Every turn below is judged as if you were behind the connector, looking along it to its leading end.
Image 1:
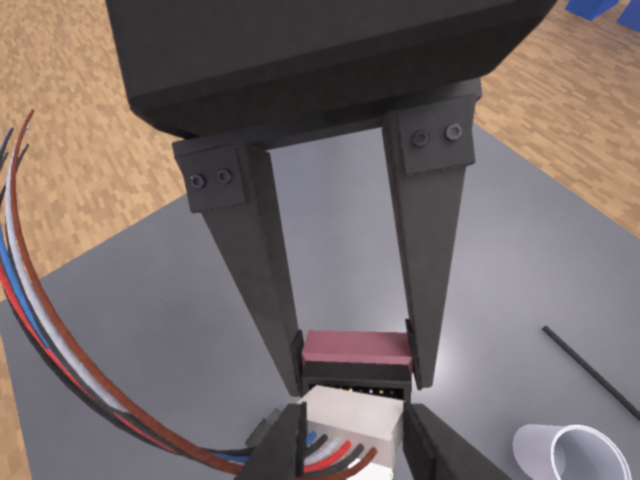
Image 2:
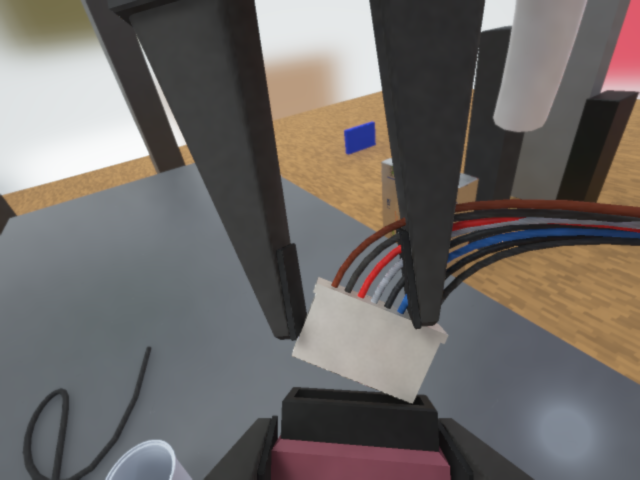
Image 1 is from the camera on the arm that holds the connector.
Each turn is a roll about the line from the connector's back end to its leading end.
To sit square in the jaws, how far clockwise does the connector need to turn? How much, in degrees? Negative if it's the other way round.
+7
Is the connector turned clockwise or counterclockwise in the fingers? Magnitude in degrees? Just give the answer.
Counterclockwise, 7 deg
